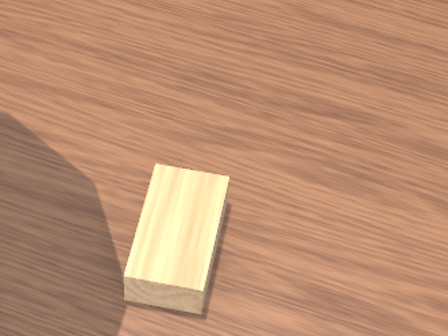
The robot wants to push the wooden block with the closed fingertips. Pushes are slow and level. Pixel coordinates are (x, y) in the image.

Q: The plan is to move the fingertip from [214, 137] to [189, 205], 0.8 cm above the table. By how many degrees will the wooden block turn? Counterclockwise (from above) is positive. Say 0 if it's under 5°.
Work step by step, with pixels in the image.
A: In the image, it goes mostly down.
The center of mass is at [177, 237].
The push's line passes through the center of mass.
Pushing down, through the center of mass, slides it with almost no turn.
Answer: 0
